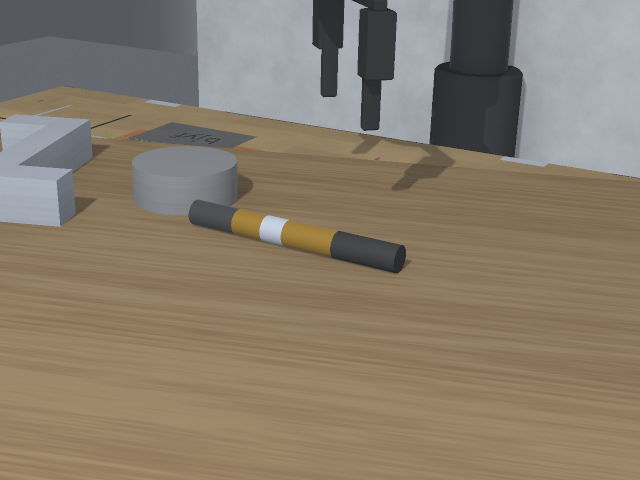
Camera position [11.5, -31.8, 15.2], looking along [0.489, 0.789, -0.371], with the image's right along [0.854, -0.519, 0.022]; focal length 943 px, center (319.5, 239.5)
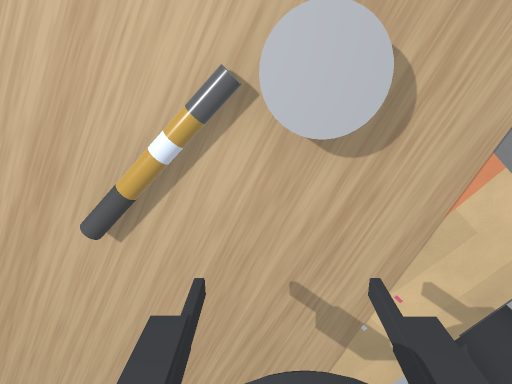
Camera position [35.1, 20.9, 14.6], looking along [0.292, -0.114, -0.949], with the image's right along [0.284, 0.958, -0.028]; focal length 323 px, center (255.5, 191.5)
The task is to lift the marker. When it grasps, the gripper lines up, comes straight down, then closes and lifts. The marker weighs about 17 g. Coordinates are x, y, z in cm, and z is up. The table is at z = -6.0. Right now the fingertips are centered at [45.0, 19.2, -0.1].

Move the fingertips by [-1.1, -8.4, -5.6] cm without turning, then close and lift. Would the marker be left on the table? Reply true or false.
true

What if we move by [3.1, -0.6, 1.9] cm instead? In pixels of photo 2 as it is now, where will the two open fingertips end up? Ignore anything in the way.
[208, 361] and [379, 362]

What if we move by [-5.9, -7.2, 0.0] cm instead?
[30, 220] and [199, 219]

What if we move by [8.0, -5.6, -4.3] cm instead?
[180, 357] and [294, 358]
